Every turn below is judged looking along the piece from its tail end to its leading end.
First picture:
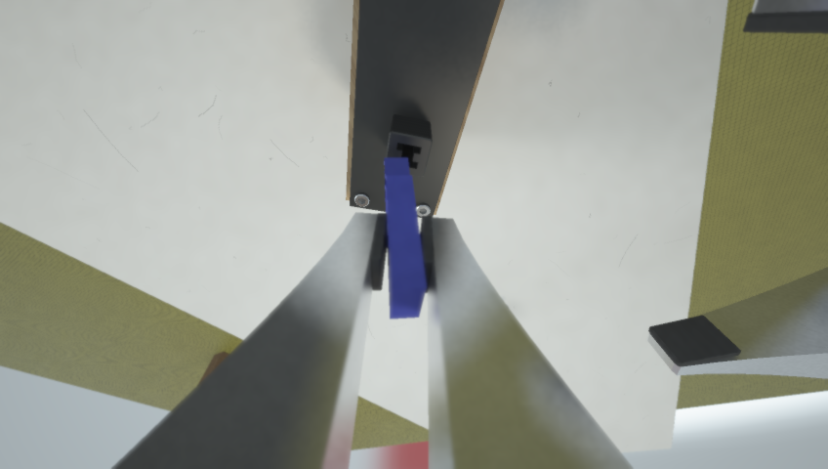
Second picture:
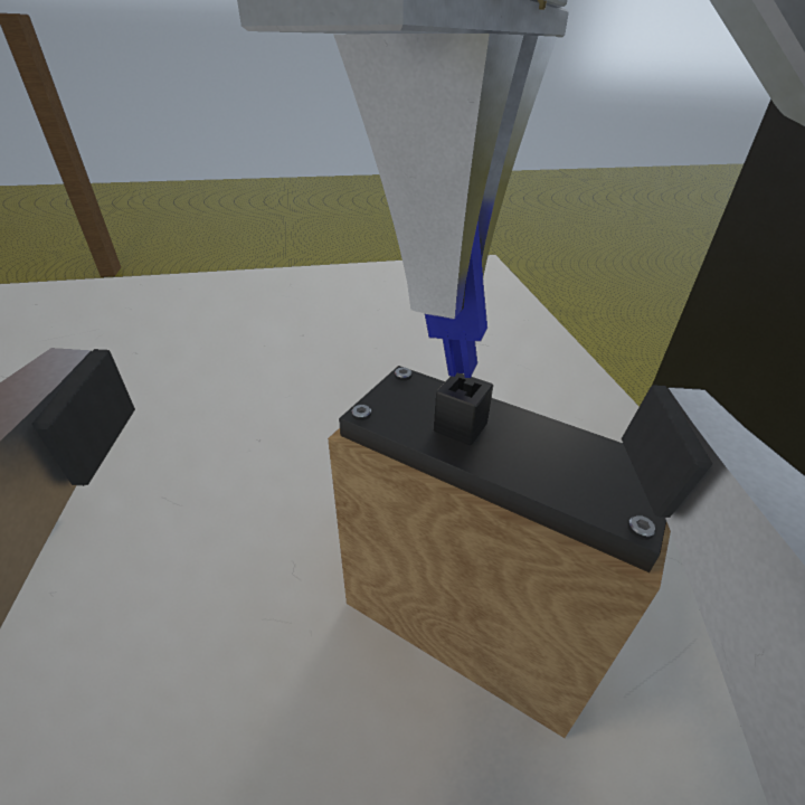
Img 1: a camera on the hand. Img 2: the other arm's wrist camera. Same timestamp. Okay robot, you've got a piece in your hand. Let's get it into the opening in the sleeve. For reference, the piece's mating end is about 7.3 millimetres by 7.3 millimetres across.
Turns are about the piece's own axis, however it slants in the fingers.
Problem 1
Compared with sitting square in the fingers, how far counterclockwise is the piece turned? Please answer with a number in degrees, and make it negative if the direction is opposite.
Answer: -1
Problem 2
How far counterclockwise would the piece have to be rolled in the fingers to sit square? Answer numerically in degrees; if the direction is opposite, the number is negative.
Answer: 1
